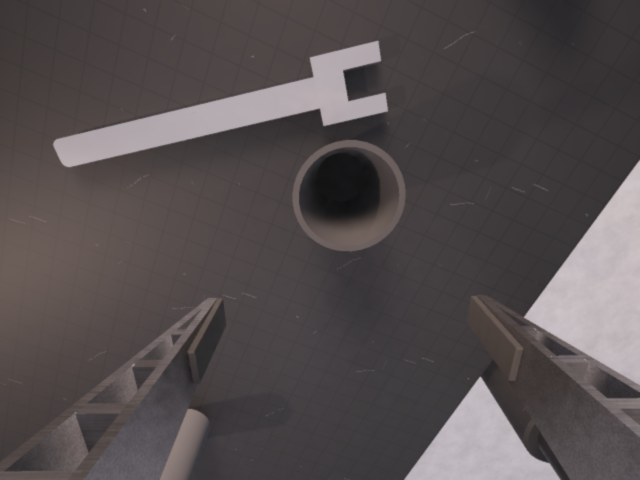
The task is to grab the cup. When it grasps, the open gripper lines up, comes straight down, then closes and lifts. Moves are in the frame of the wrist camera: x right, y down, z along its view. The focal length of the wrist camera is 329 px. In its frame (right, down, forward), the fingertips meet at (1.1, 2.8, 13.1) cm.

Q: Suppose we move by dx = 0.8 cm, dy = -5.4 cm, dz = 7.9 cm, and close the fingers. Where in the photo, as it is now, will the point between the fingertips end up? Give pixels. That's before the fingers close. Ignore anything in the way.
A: (349, 199)

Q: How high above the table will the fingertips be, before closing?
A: 5.1 cm

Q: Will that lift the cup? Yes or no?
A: Yes

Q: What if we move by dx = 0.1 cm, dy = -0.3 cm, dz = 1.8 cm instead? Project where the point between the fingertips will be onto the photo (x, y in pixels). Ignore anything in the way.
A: (346, 295)

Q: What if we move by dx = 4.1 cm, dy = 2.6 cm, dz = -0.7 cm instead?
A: (456, 384)
